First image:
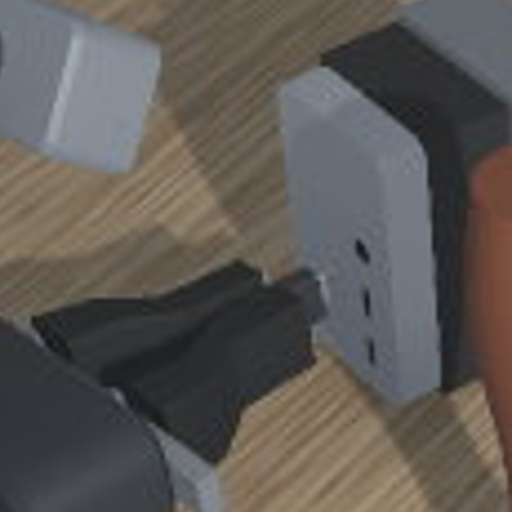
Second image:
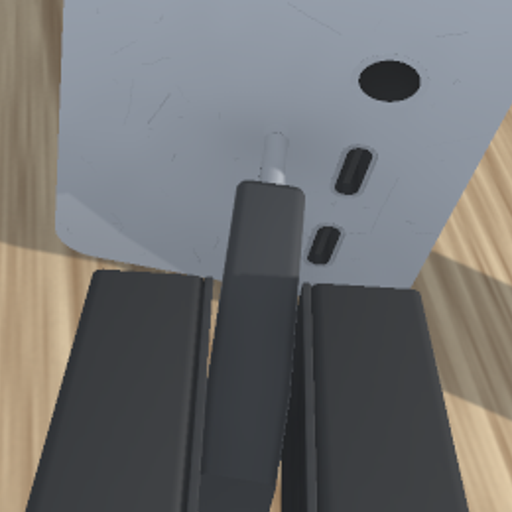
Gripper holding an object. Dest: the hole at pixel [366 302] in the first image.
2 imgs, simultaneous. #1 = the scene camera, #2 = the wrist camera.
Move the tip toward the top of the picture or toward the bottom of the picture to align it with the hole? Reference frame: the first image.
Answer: Down

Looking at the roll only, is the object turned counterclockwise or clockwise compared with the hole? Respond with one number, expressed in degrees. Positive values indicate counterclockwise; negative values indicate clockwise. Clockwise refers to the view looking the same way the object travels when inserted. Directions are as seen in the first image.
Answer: 5

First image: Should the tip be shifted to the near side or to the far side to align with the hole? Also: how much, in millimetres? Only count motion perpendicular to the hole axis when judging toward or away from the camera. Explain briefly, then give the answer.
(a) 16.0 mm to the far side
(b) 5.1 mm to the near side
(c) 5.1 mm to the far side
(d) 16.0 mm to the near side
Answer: The first image: tip at (339, 278), hole at (366, 302)
The second image: tip at (274, 153), hole at (353, 171)
Let g be the gap along the axis, d the offset away from the first image's camera, and s the offset downward in the first image
s ≈ -7.9 mm
In the first image it looks 3.5 mm out along the axis: 0.91 g + 0.41 d = 3.5
In the second image it looks -8.2 mm across the axis (right is positive): -0.88 d + 0.47 s = -8.2
Solving: g = 1.5 mm, d = 5.1 mm
So: b

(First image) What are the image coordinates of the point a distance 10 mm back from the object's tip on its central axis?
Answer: (306, 296)

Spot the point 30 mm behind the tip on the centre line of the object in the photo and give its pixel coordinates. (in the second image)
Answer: (234, 493)

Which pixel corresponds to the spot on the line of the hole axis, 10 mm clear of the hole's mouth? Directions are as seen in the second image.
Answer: (352, 258)

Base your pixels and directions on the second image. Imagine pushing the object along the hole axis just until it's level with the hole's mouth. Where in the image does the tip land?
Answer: (275, 141)

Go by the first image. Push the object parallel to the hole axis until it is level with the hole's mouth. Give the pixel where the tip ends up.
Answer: (345, 276)

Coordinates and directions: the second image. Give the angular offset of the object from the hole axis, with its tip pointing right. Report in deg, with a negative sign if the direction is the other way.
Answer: 1
